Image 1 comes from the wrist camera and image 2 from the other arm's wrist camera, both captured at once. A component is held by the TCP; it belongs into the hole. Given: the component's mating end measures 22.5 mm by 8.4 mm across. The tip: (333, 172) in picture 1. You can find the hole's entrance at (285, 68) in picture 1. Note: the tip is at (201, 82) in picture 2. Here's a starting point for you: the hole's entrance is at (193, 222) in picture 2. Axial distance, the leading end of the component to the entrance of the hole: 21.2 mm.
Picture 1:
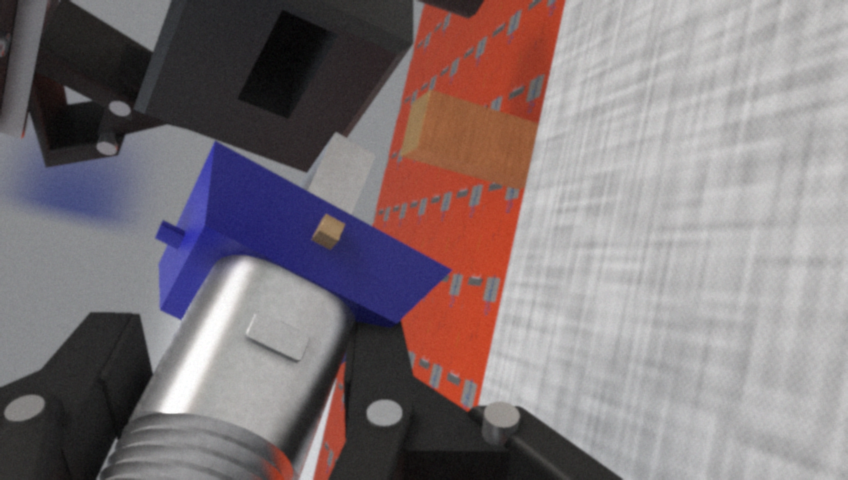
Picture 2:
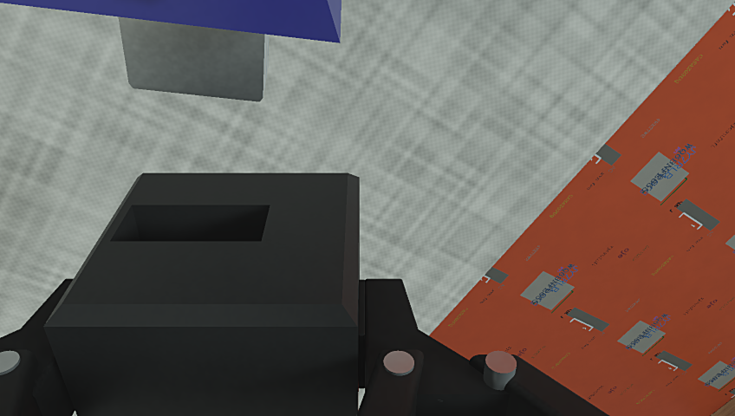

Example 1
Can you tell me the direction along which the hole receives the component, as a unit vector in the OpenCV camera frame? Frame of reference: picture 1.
[0.00, -0.80, 0.60]
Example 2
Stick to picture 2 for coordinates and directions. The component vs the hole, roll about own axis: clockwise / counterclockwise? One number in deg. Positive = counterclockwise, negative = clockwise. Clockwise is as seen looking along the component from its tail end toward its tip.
1
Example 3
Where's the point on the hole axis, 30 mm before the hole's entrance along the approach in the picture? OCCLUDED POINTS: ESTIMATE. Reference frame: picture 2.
(164, 57)
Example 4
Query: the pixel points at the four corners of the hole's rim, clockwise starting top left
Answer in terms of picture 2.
(131, 204), (270, 204), (261, 241), (109, 241)
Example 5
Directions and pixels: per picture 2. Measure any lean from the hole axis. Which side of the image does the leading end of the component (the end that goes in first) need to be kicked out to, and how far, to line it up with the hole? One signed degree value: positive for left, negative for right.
-4°
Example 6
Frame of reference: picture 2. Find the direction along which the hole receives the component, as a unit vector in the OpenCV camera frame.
[0.00, 0.84, 0.54]
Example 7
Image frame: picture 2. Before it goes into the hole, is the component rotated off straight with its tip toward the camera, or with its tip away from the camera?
It's rotated with its tip away from the camera.
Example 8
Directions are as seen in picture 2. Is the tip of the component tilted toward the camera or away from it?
away
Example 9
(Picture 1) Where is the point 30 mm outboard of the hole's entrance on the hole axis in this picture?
(267, 179)
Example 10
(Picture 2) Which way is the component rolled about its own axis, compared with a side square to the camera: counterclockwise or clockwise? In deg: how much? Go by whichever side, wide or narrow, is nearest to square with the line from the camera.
Clockwise, 12°
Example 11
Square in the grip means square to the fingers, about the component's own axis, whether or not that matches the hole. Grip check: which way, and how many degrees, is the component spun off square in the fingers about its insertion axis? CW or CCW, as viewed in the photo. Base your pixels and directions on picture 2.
CW 27°
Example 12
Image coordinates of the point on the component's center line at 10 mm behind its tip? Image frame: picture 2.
(198, 31)
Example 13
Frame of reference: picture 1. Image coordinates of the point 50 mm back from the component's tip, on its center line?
(227, 408)
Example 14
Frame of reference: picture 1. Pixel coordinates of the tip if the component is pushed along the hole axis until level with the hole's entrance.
(340, 97)
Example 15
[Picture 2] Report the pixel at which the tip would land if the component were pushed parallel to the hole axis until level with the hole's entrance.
(216, 185)
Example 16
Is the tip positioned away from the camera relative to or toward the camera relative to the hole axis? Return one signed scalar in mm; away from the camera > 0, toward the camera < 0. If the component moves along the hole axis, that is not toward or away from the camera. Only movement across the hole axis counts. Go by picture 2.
12
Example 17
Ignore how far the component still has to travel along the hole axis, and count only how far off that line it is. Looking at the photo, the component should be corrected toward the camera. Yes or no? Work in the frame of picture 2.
Yes
